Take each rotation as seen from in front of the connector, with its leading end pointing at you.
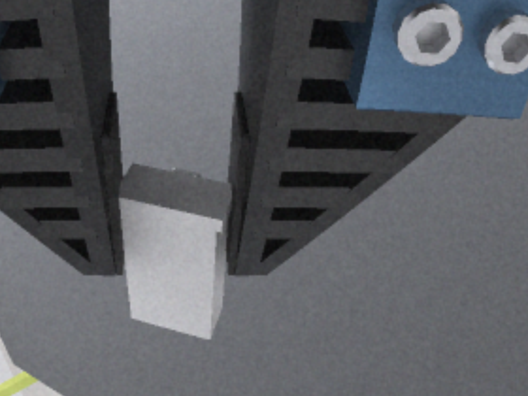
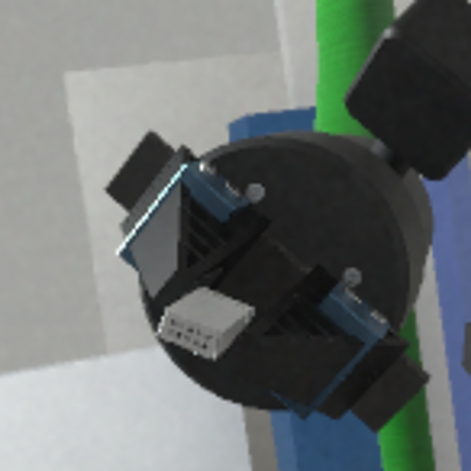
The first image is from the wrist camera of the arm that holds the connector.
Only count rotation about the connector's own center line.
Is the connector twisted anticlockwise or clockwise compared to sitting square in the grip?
Anticlockwise
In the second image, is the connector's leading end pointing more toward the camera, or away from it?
Toward
